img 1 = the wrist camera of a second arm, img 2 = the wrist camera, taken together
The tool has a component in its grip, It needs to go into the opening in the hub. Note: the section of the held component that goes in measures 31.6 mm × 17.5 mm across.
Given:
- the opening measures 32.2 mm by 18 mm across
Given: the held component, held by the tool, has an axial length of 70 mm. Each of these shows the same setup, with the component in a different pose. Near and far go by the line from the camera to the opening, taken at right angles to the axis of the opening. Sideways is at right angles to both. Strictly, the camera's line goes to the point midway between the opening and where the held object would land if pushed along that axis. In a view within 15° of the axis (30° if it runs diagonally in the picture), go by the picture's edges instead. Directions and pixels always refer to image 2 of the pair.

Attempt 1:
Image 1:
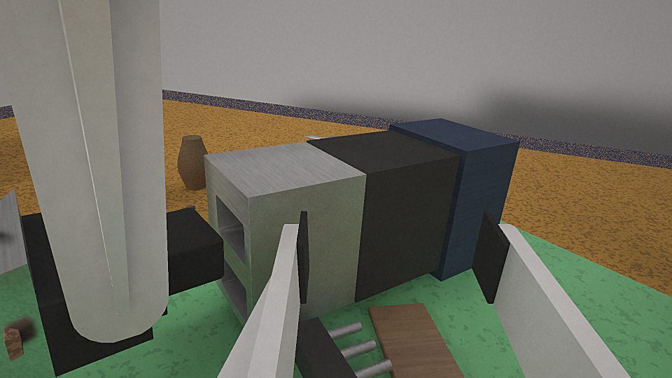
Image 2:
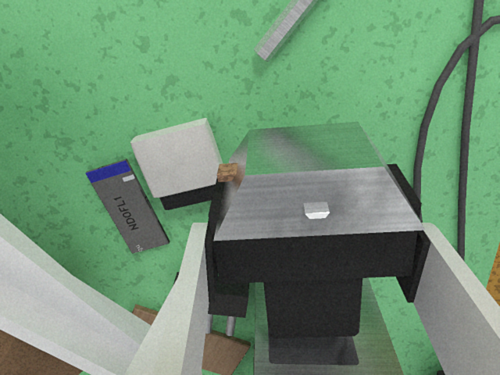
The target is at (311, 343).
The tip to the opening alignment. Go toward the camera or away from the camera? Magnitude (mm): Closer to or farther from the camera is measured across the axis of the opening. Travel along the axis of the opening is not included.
Toward, 3.1 mm
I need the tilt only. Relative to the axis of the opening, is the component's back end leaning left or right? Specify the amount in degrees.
Left, 4.9 degrees
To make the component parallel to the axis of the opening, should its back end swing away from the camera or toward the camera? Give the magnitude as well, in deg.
Away, 2.8 degrees
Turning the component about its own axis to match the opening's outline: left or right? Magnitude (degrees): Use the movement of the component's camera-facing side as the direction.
Right, 1.1 degrees
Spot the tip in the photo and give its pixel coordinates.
(311, 318)

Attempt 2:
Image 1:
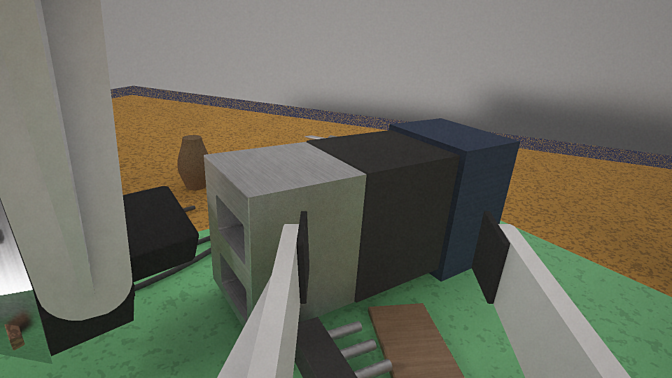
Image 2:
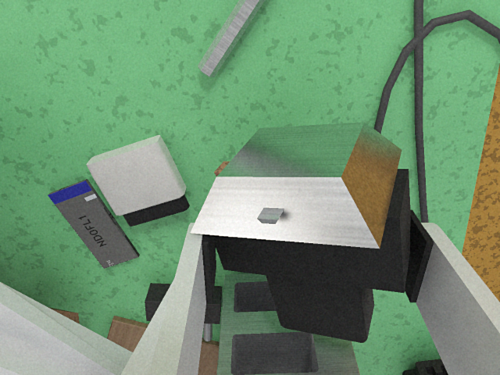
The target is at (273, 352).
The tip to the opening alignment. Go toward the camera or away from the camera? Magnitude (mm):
Toward, 5.5 mm
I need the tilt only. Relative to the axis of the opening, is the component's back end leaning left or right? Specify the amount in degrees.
Left, 10.2 degrees
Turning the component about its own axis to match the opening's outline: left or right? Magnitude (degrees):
Right, 23.8 degrees
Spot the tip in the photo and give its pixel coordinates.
(327, 316)

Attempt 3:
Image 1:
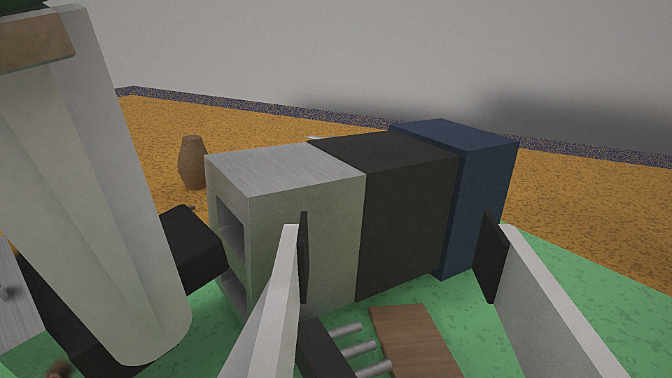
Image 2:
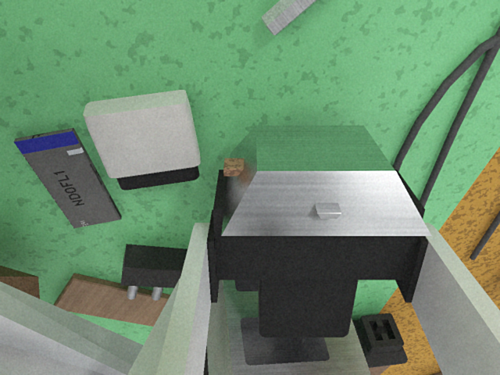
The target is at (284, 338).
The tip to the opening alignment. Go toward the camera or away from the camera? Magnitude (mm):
Toward, 5.8 mm
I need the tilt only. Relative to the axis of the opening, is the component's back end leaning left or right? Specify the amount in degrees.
Left, 16.2 degrees
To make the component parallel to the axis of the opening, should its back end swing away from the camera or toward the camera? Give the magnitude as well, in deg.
Toward, 5.5 degrees
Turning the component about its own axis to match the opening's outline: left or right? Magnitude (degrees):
Right, 9.5 degrees
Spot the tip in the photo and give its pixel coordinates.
(301, 318)

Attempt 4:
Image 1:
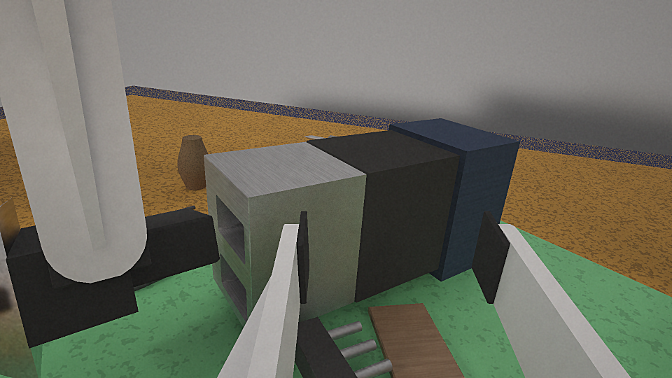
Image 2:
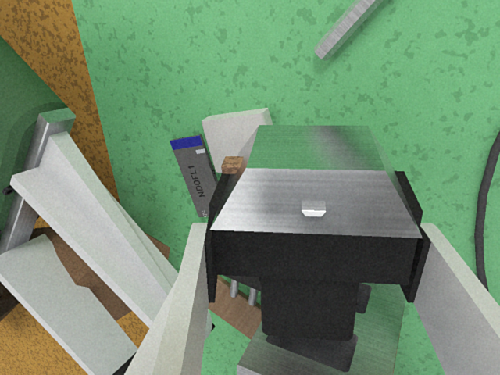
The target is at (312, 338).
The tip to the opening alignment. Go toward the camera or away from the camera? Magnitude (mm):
Away, 1.6 mm
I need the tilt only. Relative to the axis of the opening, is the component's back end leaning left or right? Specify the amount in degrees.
Left, 2.6 degrees
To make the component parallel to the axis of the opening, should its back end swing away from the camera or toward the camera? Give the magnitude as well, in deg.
Toward, 0.3 degrees
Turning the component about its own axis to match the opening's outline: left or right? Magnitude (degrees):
Left, 17.8 degrees
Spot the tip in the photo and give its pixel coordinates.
(306, 319)

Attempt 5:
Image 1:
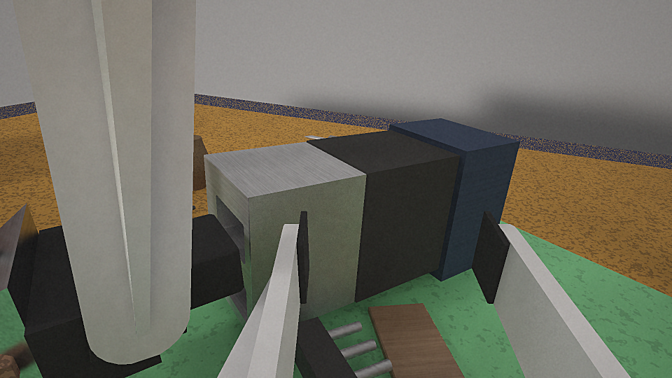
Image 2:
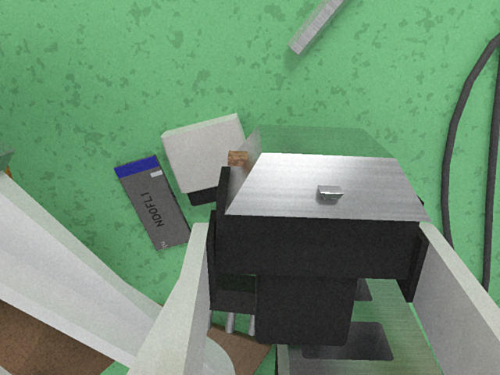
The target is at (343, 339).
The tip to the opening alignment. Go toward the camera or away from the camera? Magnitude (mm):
Away, 5.3 mm
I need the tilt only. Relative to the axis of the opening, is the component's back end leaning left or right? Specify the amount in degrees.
Right, 1.0 degrees
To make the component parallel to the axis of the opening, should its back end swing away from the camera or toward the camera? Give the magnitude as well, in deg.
Toward, 4.5 degrees
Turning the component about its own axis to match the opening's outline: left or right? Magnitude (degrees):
Left, 1.5 degrees
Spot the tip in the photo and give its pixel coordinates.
(298, 327)

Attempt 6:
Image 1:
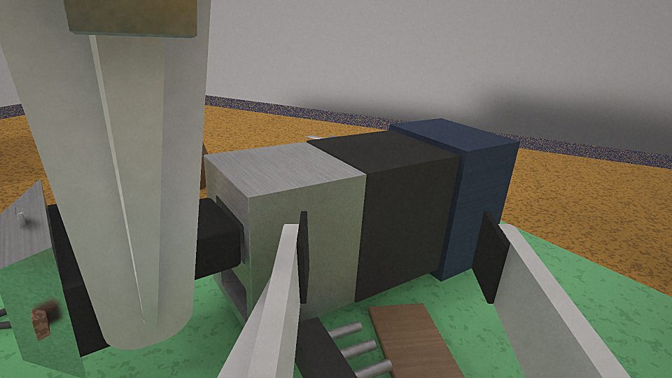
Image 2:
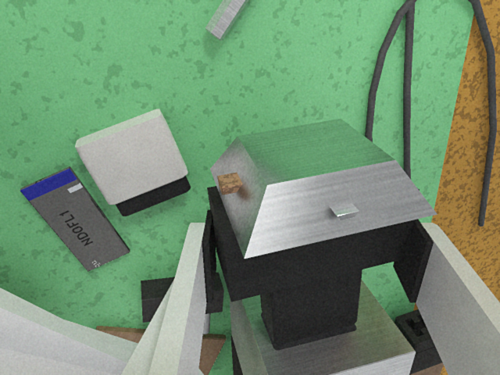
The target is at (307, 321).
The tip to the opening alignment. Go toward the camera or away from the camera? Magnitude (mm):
0.0 mm
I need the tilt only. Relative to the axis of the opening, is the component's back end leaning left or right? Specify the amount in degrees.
Left, 2.6 degrees
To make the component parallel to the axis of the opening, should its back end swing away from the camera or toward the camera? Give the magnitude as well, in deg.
Away, 1.4 degrees
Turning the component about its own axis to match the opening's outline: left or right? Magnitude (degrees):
Right, 0.7 degrees
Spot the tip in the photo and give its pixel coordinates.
(307, 317)
